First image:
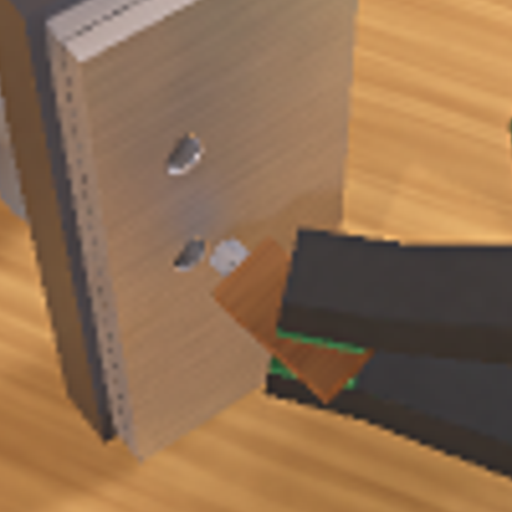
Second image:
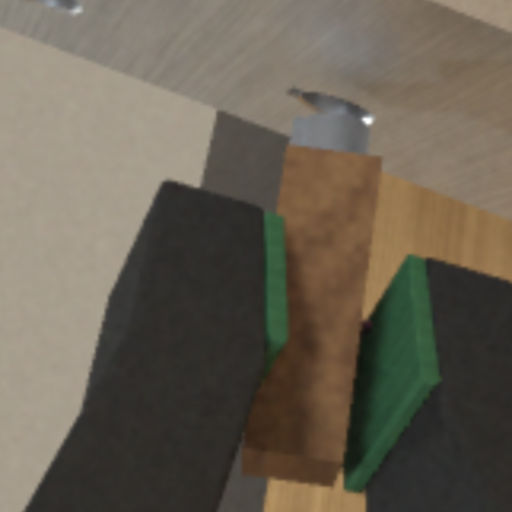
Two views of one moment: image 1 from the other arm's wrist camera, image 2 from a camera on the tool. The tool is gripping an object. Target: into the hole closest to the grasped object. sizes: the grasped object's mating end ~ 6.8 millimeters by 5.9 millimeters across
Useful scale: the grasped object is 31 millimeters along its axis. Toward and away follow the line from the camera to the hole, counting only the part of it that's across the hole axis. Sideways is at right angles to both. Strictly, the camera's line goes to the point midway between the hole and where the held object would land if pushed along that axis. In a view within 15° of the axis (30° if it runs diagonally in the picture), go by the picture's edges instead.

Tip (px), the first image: (221, 251)
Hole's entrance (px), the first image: (191, 255)
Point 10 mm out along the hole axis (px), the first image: (226, 295)
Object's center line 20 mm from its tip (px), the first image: (307, 328)
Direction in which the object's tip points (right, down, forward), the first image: [-0.70, -0.60, 0.39]
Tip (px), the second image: (337, 124)
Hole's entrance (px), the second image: (335, 108)
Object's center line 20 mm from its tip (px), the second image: (307, 345)
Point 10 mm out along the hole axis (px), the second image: (302, 212)
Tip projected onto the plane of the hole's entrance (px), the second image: (346, 97)
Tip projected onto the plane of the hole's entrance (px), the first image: (212, 241)

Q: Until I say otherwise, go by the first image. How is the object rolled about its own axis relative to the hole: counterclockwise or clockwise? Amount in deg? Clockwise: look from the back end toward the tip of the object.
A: Hard to tell from this view: probably between 8° clockwise and 22° counterclockwise. A closer look or another angle would help.

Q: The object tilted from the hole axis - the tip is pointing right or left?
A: Left

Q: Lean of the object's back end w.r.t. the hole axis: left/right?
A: Right

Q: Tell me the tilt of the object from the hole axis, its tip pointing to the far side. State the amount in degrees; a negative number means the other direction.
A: -10

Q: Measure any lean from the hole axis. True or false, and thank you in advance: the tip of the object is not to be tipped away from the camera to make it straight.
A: False

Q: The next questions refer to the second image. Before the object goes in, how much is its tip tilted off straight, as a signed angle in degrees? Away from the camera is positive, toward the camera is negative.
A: +7°
